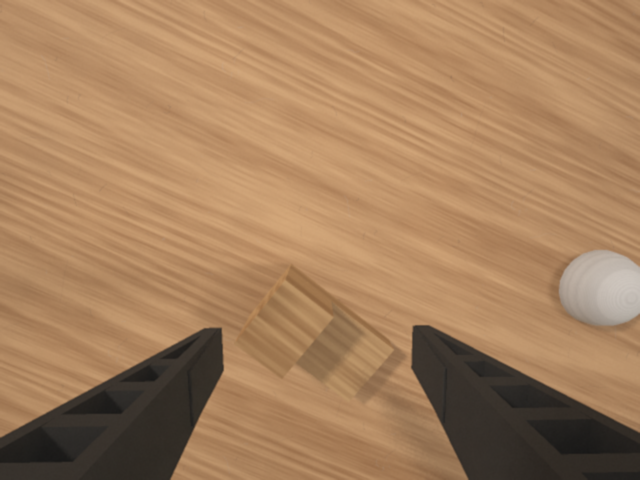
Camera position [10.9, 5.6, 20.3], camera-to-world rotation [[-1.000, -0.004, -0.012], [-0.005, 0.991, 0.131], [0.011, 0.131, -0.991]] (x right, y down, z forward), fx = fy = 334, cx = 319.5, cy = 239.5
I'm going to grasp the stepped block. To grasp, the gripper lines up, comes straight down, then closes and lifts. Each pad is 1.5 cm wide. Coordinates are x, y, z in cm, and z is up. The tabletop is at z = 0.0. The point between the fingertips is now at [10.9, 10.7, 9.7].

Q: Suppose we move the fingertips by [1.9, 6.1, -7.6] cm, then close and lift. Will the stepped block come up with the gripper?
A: No.

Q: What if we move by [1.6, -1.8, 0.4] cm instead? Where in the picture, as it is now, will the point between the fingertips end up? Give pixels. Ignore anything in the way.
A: [267, 300]

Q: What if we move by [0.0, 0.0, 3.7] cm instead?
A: [318, 423]

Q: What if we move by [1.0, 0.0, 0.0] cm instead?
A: [286, 348]

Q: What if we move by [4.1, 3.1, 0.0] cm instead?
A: [198, 433]

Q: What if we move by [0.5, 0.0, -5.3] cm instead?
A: [307, 299]

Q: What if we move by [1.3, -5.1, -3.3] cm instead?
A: [286, 195]

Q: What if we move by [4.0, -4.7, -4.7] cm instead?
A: [228, 203]

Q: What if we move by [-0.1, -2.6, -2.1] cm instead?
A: [320, 258]
